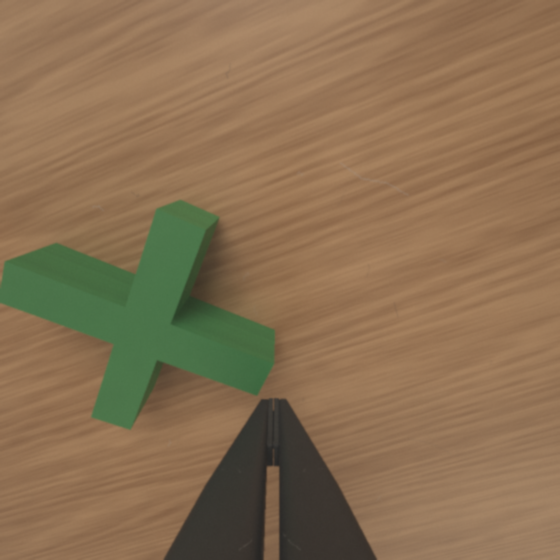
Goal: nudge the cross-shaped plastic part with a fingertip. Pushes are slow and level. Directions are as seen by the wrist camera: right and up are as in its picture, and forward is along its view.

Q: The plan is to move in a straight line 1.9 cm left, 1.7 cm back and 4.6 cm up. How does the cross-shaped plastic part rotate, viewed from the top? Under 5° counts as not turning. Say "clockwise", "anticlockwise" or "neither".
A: anticlockwise
